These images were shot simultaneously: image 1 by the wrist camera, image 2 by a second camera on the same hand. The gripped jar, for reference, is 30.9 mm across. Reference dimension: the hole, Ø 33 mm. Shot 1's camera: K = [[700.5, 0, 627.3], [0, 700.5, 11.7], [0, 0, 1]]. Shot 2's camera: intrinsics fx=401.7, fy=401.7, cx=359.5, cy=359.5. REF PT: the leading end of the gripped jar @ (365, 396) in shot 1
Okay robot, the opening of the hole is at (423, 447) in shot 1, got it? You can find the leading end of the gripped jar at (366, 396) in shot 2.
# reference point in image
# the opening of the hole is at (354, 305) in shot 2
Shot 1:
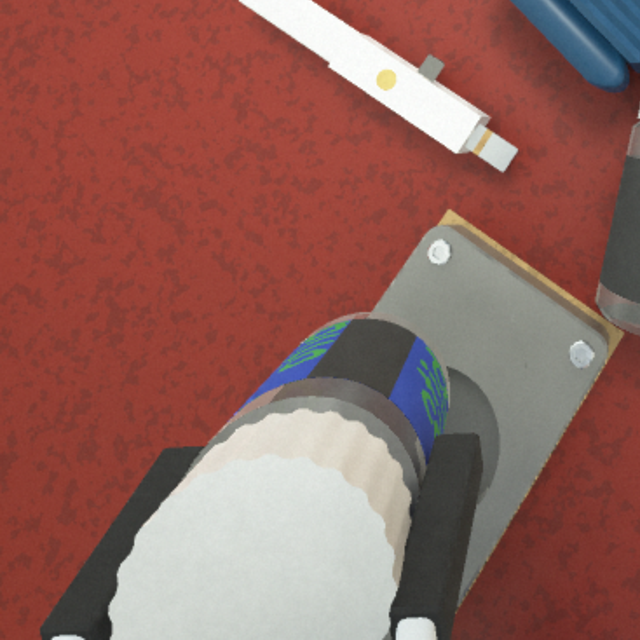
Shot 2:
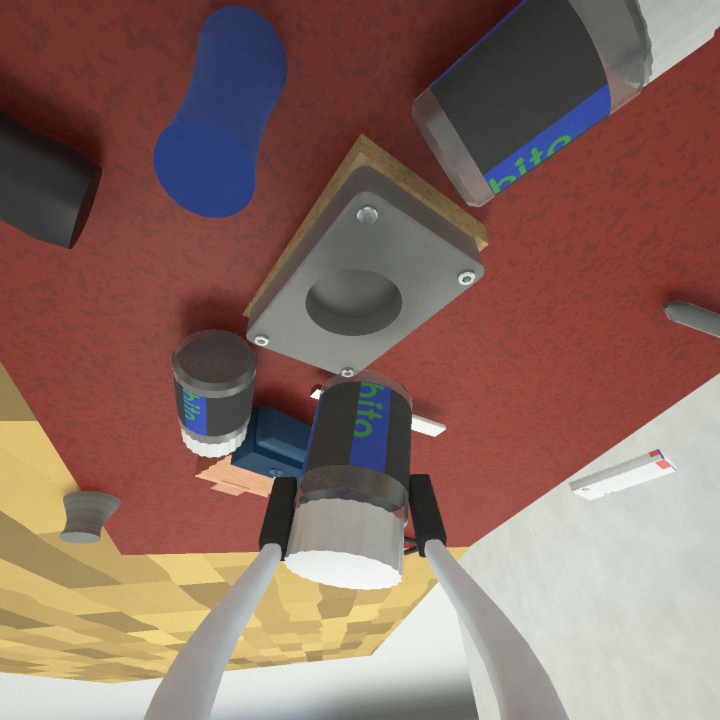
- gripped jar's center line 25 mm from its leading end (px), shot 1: (329, 463)
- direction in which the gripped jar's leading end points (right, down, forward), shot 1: [-0.15, 0.13, 0.98]
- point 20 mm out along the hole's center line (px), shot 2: (355, 353)
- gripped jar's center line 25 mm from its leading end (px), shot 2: (357, 463)
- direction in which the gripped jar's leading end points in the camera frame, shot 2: [0.12, -0.73, 0.68]
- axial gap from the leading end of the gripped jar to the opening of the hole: 26.2 mm
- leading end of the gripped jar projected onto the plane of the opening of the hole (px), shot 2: (364, 335)
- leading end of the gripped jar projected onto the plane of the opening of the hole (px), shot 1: (408, 364)
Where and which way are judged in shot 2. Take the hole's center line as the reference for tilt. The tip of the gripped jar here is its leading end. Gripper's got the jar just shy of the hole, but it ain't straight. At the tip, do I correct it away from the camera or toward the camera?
Toward
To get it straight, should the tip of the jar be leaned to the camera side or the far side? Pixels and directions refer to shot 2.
Lean it 8° to the camera side.
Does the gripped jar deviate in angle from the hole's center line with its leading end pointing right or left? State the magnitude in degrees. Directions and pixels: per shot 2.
8° right
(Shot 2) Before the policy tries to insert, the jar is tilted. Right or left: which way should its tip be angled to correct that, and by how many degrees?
Left, 8 degrees
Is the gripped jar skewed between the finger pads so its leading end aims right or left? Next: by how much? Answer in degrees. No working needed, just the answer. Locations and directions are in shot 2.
8° right
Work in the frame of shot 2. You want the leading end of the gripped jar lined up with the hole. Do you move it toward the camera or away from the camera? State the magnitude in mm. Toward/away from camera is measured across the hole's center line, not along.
16.6 mm toward
